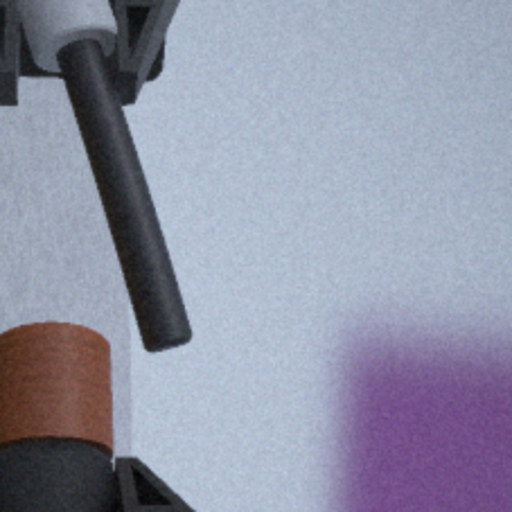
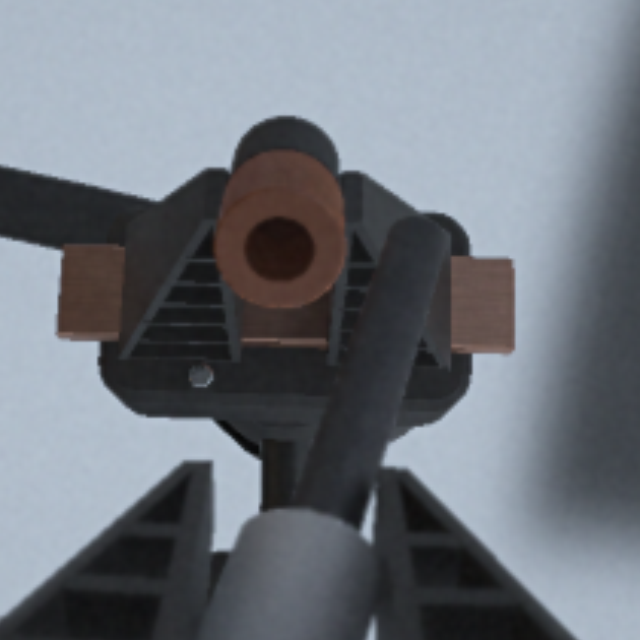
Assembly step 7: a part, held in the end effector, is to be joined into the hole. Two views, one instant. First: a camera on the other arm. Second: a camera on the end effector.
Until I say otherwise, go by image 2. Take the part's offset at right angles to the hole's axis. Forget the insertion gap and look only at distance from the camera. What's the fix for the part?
Move it away from the camera.
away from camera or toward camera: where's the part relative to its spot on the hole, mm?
toward camera, 1 mm
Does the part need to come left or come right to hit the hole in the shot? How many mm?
Left, 18 mm
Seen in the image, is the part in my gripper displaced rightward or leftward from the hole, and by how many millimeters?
Rightward, 18 mm
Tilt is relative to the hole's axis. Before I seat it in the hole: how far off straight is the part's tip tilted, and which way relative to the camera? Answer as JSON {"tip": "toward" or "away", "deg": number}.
{"tip": "toward", "deg": 15}
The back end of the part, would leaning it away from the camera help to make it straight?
No
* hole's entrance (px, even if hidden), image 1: (50, 347)
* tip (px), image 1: (170, 347)
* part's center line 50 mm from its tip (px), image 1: (78, 52)
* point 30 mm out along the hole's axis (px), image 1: (49, 178)
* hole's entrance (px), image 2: (279, 250)
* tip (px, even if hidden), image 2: (418, 237)
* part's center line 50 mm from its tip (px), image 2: (313, 552)
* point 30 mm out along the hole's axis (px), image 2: (270, 359)
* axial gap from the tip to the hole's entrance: 1 mm
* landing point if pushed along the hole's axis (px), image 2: (417, 233)
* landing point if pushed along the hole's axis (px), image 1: (170, 355)
